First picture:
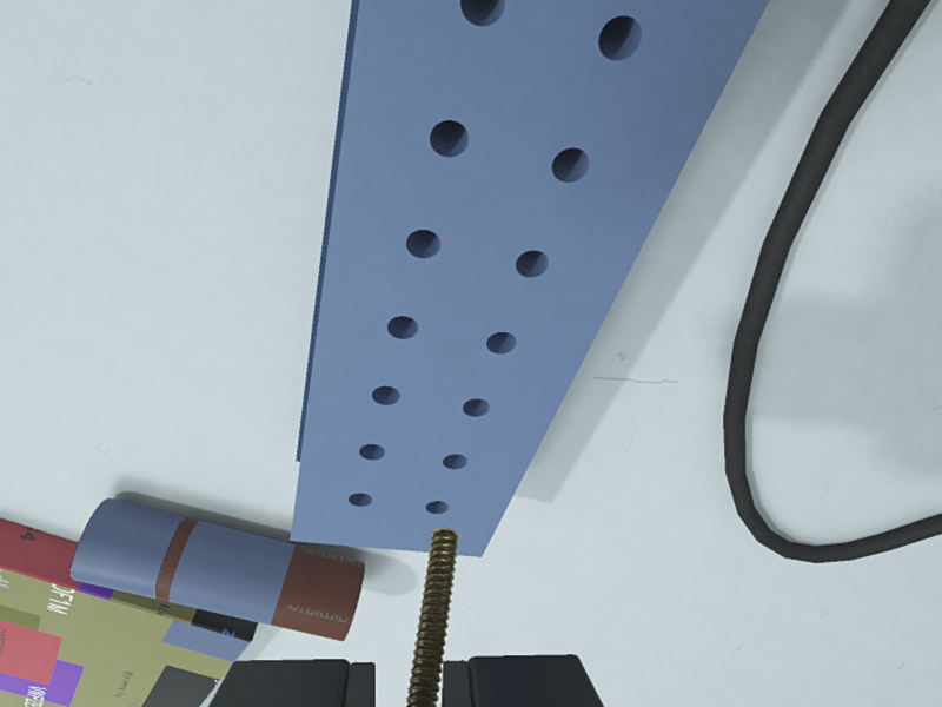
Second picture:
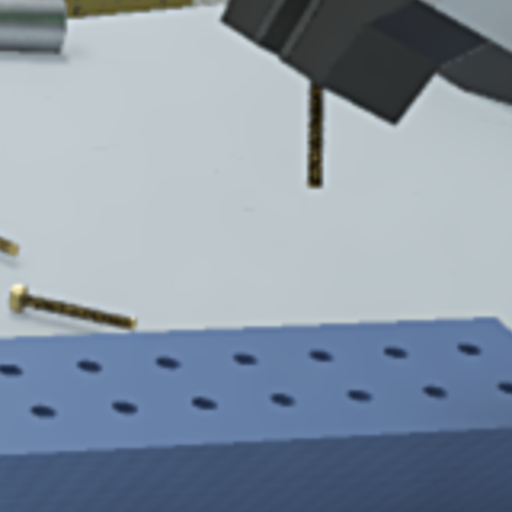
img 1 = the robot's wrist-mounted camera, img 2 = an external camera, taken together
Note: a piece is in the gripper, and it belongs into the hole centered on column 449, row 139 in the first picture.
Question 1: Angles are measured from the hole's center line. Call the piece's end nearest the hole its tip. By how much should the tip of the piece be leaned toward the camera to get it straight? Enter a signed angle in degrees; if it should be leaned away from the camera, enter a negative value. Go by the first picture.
-5°
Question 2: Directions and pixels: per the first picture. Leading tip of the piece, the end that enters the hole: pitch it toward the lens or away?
Away
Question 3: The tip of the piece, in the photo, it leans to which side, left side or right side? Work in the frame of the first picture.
right
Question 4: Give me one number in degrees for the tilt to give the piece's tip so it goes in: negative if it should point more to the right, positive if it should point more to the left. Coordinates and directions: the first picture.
+9°
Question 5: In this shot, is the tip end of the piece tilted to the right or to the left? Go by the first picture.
It's tilted to the right.
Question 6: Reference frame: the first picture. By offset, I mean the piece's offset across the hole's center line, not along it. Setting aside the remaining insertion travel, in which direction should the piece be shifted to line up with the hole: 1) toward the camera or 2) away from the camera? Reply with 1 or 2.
1
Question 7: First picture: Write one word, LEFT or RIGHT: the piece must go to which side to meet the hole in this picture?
RIGHT
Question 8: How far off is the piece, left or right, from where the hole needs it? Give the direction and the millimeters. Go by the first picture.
1.7 mm left
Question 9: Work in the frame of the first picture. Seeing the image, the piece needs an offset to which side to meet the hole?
The right
